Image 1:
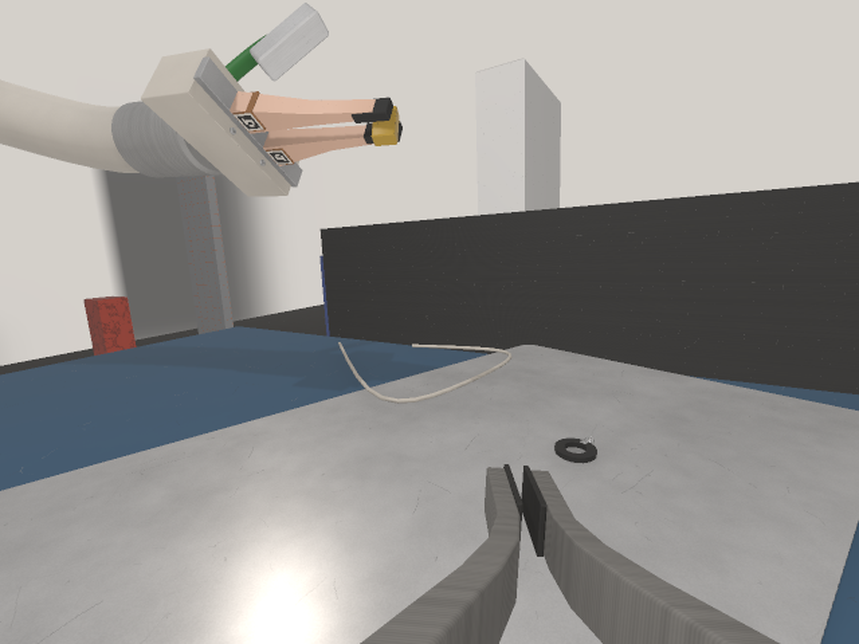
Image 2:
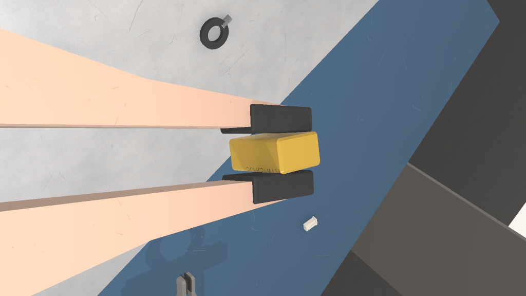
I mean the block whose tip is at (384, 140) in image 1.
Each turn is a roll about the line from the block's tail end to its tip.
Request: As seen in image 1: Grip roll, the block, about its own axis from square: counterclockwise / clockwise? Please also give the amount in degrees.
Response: Clockwise, 7.5°
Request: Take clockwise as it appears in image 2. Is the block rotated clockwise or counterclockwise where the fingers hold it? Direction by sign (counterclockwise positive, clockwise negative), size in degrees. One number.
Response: 7.5
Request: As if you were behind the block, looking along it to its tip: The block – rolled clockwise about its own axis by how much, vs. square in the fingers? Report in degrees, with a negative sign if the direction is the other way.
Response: -7.5
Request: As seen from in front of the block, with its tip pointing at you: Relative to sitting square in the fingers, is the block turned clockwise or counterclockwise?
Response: Clockwise
